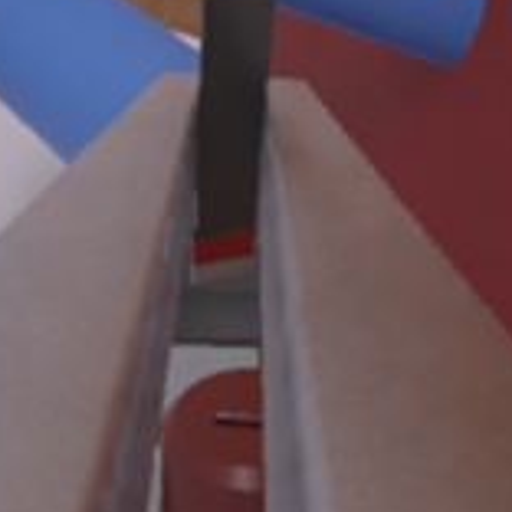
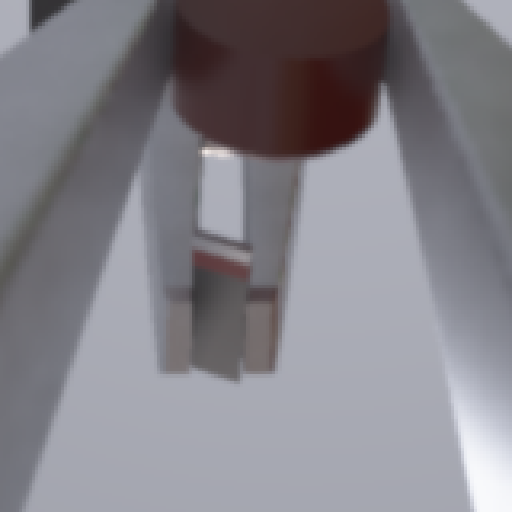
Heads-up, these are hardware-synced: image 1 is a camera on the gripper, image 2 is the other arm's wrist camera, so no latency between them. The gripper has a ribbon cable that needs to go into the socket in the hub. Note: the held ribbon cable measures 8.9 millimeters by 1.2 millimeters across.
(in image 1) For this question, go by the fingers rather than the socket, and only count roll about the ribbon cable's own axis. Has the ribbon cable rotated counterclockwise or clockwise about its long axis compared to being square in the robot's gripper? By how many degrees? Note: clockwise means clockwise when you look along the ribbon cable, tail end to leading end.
Counterclockwise, 17 deg
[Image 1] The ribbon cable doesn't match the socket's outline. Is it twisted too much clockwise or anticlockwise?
anticlockwise
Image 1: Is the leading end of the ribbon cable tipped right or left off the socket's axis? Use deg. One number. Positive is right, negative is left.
-2
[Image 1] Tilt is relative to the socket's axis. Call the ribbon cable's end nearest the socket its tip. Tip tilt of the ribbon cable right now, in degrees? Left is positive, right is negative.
+2°
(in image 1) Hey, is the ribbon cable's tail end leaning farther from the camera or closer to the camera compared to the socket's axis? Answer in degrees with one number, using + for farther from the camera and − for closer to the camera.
-27
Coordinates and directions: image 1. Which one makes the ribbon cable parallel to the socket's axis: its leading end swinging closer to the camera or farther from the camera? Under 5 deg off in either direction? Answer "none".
Closer
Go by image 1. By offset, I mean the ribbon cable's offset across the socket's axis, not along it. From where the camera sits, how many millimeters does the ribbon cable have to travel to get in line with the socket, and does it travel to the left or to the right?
4.5 mm, to the right
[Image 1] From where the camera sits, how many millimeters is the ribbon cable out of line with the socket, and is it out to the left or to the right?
4.5 mm, to the left
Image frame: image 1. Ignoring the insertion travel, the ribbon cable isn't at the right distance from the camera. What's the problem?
It's too close to the camera.
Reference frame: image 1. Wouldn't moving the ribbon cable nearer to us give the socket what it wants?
No
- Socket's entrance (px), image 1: [248, 422]
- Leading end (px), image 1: [221, 274]
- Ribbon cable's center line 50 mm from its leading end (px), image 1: [237, 23]
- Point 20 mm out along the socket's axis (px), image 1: [251, 301]
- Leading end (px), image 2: [222, 240]
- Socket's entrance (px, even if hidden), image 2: [267, 97]
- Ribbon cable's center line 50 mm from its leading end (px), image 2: [217, 363]
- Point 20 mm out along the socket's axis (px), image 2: [256, 219]
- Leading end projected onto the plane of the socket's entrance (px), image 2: [235, 89]
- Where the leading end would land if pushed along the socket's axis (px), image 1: [219, 428]
